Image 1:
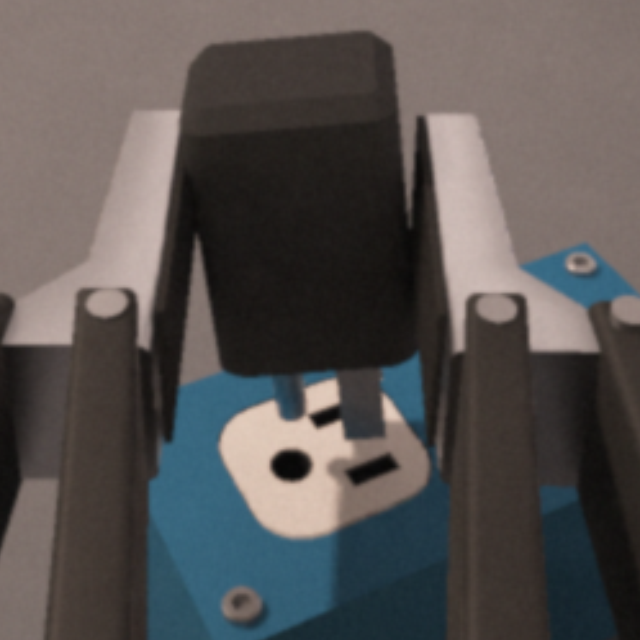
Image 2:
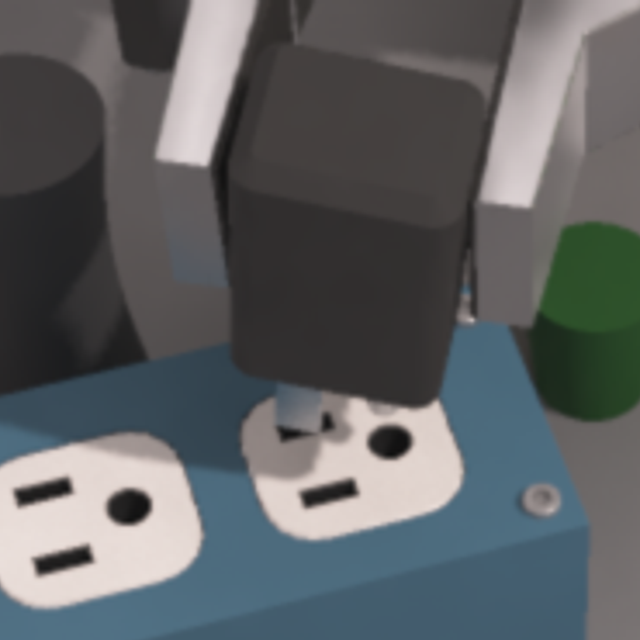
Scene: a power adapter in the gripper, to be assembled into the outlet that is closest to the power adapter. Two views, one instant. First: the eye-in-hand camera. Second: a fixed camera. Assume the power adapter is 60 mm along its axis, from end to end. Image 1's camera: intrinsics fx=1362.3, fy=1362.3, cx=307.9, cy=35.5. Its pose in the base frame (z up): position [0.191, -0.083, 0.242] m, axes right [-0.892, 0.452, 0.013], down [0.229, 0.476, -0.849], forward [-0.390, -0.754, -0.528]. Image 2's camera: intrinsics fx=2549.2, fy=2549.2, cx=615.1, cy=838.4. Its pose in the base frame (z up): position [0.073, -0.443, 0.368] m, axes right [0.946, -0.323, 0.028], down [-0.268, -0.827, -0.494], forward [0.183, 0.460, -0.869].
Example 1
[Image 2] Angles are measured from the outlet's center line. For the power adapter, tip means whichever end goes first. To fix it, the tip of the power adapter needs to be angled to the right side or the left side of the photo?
It needs to be angled to the right side.
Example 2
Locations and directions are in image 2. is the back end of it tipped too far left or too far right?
right
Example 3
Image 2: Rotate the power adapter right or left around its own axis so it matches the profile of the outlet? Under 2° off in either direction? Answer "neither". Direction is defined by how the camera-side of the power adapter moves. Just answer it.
Right
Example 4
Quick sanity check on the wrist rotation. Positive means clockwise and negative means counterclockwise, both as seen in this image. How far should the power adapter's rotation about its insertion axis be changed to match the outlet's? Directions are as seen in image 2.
-27°
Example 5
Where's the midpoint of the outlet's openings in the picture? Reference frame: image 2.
(351, 451)
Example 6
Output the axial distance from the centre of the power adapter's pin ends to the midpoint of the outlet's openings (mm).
10.8
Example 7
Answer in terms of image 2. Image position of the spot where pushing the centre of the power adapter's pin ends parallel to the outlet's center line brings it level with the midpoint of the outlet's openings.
(347, 444)
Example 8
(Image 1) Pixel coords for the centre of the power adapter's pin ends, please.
(330, 410)
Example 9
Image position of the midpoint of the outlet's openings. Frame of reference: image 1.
(324, 452)
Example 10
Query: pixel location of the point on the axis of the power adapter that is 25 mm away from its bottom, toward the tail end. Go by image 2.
(349, 292)
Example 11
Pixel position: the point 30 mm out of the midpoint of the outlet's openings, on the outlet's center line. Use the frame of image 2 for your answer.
(337, 312)
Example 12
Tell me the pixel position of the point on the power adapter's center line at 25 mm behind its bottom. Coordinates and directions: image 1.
(314, 278)
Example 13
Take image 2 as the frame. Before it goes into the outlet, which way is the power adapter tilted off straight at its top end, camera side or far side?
Camera side
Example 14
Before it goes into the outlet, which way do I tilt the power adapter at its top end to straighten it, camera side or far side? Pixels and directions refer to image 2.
Far side
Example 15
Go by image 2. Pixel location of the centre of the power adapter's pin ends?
(343, 396)
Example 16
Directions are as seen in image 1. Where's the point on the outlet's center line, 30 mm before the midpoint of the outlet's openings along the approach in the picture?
(328, 311)
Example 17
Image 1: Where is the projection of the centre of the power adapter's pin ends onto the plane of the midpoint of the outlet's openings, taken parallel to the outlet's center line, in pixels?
(329, 458)
